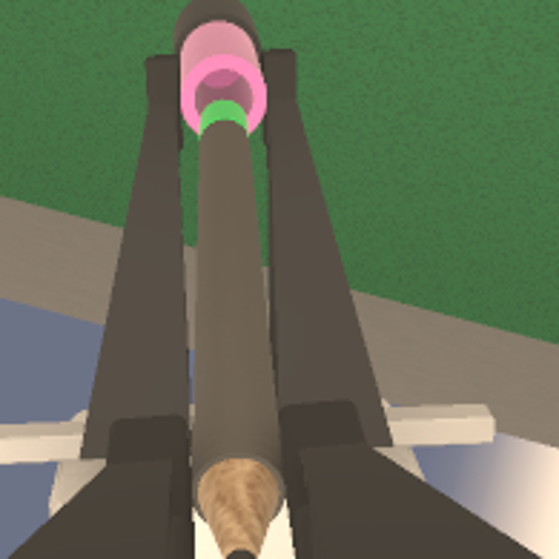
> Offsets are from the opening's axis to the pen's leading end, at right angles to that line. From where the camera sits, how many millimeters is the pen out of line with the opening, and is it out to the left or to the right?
0.8 mm, to the left
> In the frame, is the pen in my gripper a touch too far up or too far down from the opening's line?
up
